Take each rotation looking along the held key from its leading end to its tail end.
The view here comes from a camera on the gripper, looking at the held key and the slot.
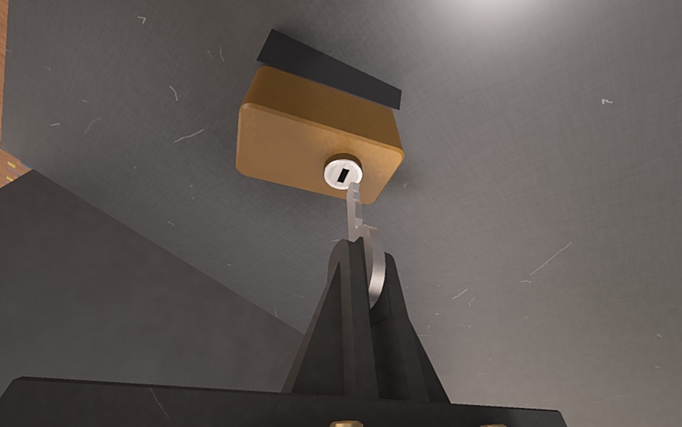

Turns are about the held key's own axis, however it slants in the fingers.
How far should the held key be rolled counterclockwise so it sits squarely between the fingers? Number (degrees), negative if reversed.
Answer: 8.8
